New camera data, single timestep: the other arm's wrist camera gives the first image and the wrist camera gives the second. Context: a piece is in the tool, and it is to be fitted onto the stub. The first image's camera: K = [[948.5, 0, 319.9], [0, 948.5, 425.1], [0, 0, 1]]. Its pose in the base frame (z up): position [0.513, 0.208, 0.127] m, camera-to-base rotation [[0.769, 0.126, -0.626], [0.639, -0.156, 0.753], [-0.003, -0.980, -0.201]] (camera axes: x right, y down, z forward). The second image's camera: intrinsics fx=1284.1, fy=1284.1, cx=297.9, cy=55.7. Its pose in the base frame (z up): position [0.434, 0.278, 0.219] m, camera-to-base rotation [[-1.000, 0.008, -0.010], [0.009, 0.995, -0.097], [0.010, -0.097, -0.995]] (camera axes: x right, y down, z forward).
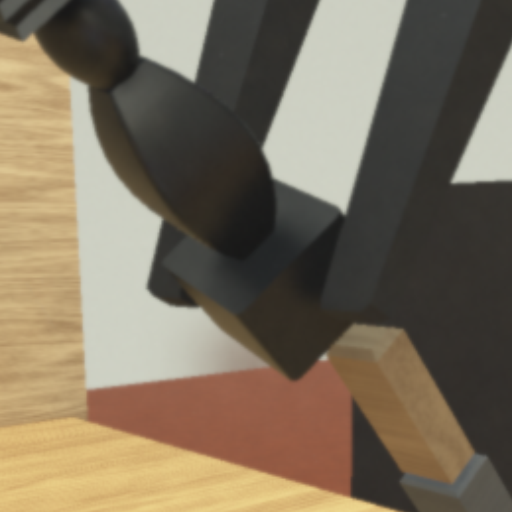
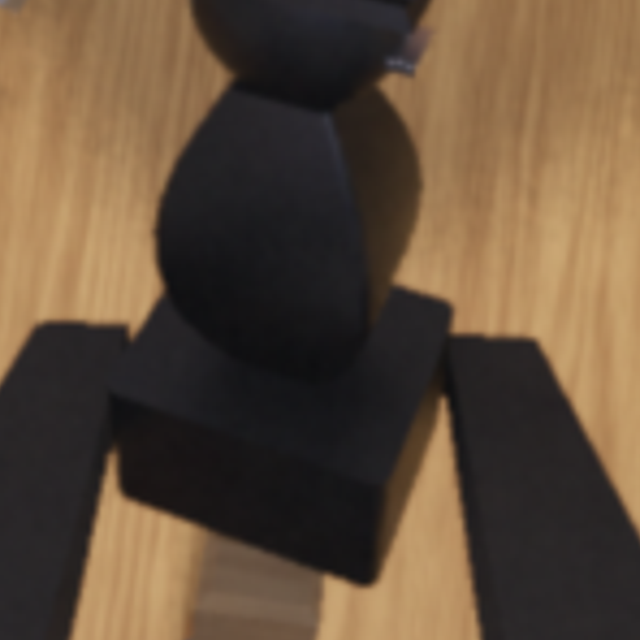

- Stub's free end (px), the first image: (359, 336)
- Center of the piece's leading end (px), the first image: (300, 307)
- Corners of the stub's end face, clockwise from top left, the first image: (348, 324), (388, 328), (371, 349), (332, 343)
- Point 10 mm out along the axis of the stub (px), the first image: (324, 279)
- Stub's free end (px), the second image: (263, 573)
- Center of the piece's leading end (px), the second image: (282, 452)
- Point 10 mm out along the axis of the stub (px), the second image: (274, 518)
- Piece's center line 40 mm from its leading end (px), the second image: (296, 32)
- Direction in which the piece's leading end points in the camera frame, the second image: [-0.03, 0.79, 0.61]
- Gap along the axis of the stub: 10.0 mm
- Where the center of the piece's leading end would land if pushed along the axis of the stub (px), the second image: (271, 510)
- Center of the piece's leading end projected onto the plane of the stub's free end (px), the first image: (337, 363)
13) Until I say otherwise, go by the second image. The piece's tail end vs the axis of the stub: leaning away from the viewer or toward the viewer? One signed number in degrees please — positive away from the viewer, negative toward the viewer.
7.3
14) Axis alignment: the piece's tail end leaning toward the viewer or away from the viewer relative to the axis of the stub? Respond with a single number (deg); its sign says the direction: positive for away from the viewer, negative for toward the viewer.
7.3
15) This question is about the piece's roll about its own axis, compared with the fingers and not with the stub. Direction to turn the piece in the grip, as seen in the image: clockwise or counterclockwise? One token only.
counterclockwise
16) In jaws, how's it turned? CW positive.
+20.3°
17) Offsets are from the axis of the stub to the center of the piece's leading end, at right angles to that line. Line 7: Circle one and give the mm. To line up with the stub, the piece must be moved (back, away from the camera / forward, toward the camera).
Forward, toward the camera, 5.3 mm
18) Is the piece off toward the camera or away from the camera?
away from the camera
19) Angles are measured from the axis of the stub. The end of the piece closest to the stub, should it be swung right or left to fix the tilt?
It should be swung left.
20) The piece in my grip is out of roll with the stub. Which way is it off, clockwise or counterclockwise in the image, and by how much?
Clockwise, by 15.7°.
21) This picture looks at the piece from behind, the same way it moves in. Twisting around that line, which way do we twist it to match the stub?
Counterclockwise.
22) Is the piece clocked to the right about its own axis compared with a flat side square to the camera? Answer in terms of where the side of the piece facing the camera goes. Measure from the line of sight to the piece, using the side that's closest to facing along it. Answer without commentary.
No
